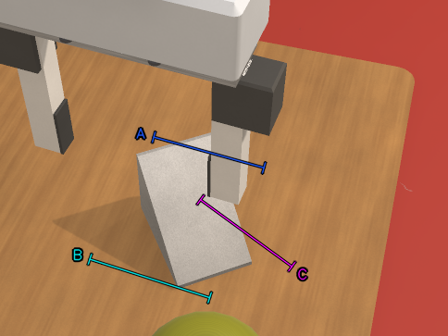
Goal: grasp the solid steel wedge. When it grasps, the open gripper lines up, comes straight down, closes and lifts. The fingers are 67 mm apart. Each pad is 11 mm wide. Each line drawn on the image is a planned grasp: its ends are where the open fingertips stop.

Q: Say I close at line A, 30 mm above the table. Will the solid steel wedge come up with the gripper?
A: No
